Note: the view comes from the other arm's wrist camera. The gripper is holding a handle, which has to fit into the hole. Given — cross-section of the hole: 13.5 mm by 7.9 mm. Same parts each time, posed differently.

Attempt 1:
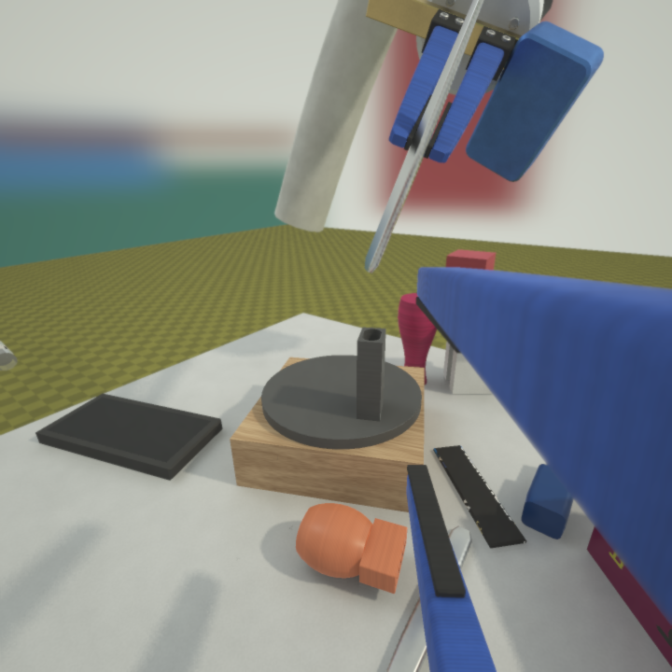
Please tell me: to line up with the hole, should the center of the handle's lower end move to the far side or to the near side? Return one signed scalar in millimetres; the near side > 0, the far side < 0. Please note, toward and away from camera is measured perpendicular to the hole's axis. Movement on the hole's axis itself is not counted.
1.4

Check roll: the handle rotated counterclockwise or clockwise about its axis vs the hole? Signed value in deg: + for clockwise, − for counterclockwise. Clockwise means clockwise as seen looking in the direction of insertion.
-28

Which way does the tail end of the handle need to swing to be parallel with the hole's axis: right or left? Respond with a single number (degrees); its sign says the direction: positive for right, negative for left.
-21

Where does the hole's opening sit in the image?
(372, 334)

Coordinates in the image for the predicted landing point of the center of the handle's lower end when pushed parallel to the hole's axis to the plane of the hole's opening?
(367, 333)

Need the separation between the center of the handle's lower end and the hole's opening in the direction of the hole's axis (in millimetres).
28.7 mm

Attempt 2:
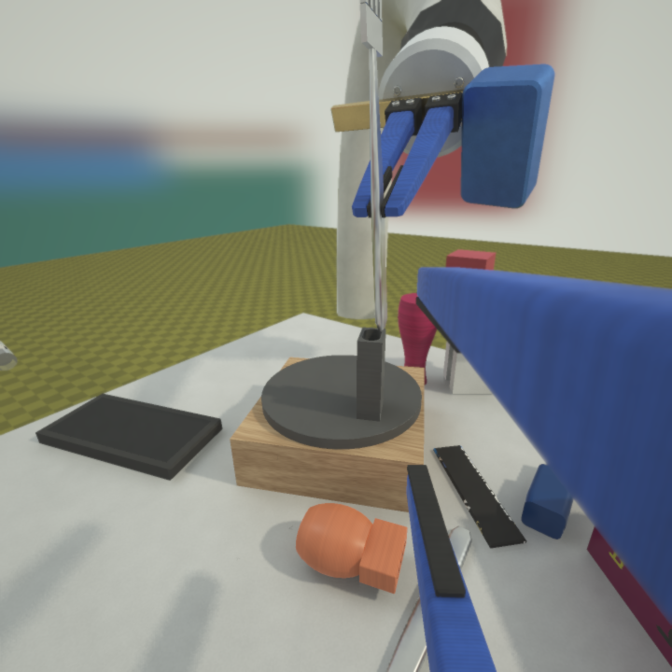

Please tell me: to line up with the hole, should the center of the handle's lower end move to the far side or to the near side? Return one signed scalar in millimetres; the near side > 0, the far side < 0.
-0.5

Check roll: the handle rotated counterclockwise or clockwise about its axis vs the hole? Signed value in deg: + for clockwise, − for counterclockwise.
10

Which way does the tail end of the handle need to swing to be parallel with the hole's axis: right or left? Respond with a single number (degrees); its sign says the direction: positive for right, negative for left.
3

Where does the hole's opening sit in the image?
(372, 334)

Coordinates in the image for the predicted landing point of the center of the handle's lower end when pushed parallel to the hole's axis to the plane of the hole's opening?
(381, 335)

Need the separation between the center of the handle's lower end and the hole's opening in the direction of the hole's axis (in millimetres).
3.4 mm

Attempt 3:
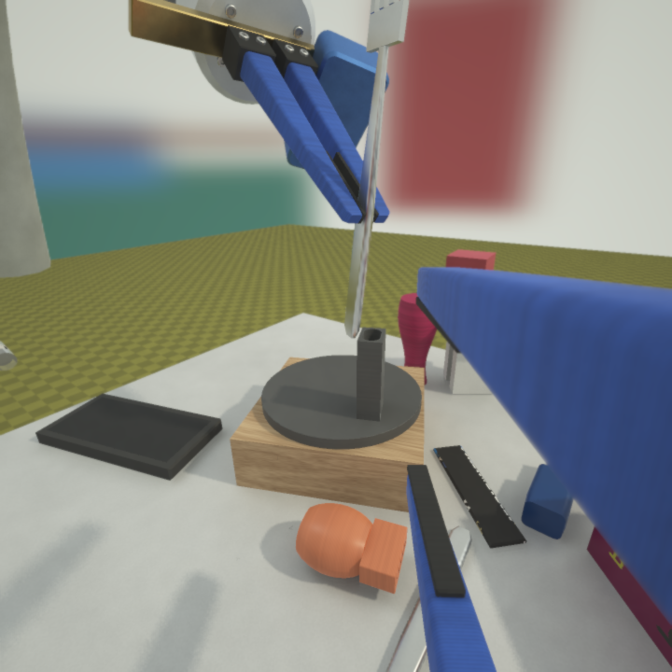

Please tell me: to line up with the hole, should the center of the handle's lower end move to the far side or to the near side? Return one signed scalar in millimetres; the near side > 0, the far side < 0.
-6.6

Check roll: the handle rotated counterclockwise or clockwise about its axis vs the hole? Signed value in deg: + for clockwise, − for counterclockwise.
-40

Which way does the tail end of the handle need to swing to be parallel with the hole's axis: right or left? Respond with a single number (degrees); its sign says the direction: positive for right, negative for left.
-6

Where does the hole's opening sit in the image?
(372, 334)

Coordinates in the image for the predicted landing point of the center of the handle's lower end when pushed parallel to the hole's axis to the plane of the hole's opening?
(350, 340)

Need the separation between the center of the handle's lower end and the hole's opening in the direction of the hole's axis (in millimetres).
2.1 mm

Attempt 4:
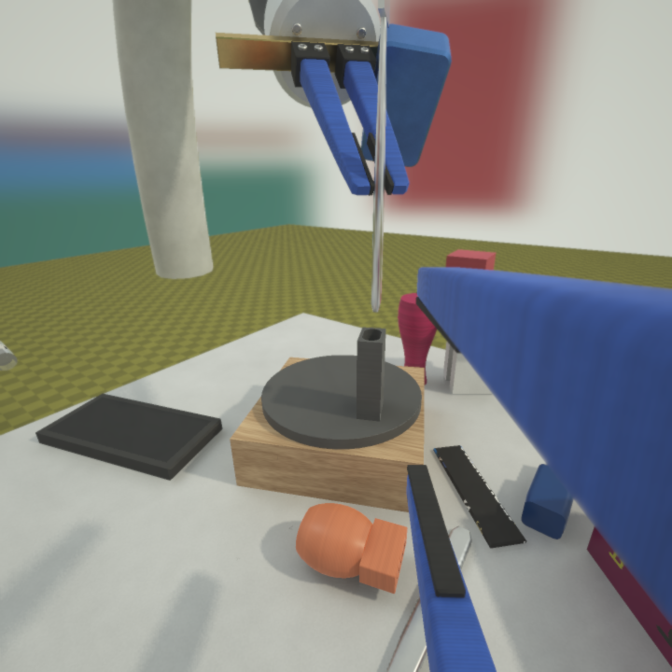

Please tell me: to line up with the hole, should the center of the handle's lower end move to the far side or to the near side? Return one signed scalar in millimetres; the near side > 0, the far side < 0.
0.8

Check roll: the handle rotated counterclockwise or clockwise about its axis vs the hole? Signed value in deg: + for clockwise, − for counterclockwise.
0

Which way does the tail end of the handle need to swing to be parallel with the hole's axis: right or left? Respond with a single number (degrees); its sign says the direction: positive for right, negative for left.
0

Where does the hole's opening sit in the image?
(372, 334)

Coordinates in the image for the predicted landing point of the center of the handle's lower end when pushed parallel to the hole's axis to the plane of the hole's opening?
(375, 334)

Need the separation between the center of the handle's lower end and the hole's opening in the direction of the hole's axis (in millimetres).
11.3 mm
